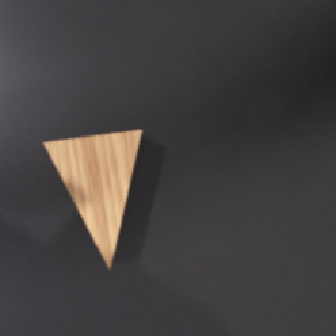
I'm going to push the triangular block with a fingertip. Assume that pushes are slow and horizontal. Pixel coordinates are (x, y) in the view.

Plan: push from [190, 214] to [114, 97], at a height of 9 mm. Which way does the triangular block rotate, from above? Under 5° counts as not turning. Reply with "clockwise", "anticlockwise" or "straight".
anticlockwise
